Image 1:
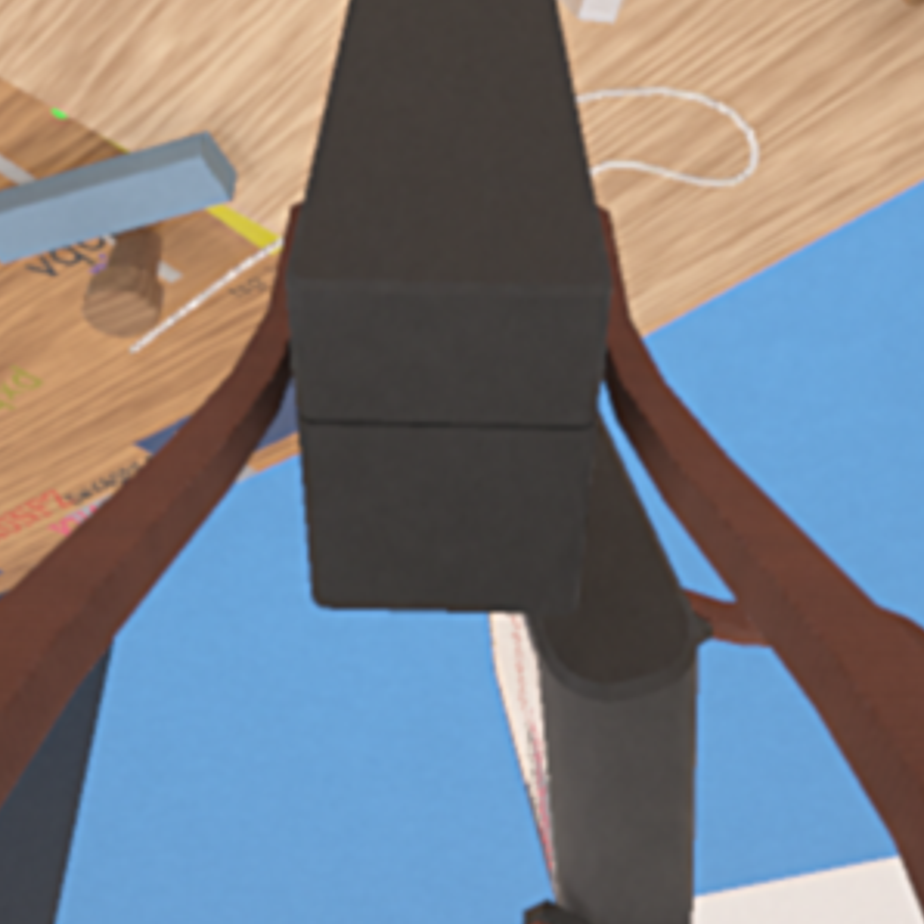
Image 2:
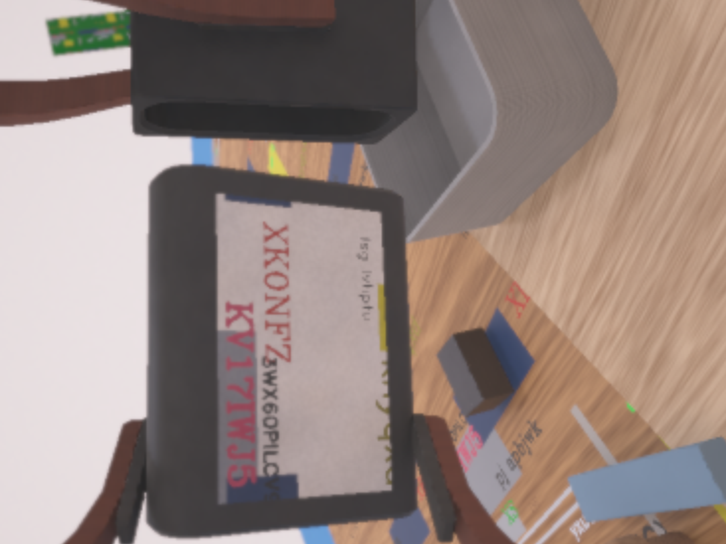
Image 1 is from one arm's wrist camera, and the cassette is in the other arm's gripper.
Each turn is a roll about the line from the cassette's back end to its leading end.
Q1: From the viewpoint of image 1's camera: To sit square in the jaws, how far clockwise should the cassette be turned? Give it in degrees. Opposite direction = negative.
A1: +25
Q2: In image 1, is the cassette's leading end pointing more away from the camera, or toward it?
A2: toward
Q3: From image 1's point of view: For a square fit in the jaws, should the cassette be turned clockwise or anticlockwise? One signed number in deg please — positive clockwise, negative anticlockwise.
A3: +25
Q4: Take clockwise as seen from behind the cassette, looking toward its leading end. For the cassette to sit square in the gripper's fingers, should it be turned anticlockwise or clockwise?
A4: anticlockwise
